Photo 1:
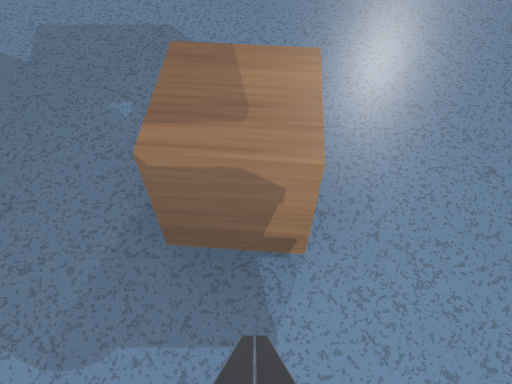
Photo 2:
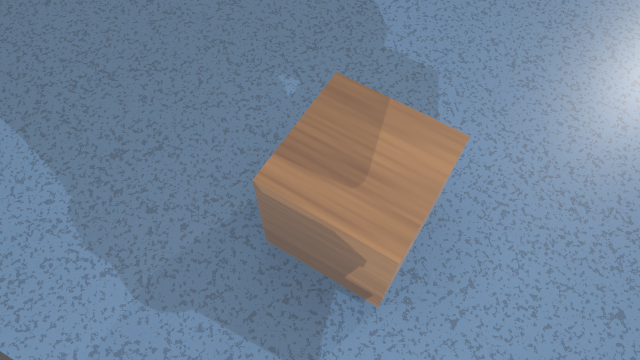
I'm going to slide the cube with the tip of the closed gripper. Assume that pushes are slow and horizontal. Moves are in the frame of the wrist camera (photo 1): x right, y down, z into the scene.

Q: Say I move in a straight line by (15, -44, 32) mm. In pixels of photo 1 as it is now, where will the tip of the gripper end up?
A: (301, 189)

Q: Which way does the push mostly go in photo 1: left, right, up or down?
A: up

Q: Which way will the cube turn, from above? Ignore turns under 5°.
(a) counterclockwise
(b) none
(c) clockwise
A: a

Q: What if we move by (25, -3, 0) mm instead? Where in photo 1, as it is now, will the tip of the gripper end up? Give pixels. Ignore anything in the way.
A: (355, 352)

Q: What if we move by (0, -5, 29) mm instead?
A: (254, 309)

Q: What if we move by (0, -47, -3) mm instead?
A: (254, 173)
